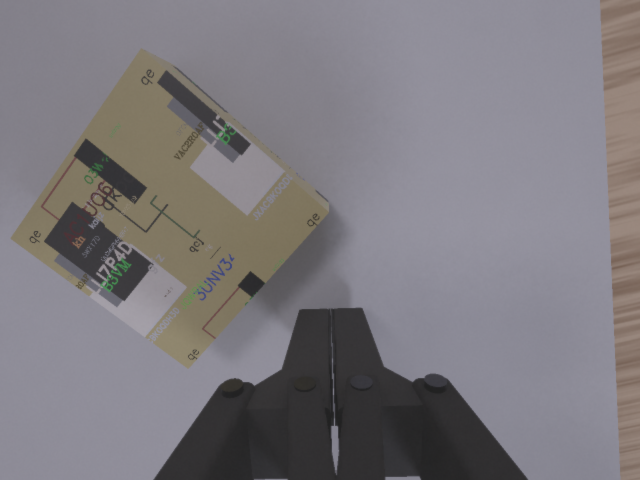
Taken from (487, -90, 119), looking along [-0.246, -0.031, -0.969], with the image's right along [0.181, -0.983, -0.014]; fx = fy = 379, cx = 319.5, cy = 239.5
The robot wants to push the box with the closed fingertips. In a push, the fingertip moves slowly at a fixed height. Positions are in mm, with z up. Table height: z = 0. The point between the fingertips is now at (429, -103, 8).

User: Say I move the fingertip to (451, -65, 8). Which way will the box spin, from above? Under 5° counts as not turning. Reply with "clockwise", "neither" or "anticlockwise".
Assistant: neither

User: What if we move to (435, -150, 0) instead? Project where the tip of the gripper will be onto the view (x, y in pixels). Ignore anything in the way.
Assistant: (469, 330)

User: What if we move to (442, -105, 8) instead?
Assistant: (345, 298)

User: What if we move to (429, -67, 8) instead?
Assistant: (220, 313)

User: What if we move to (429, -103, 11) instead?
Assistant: (331, 337)
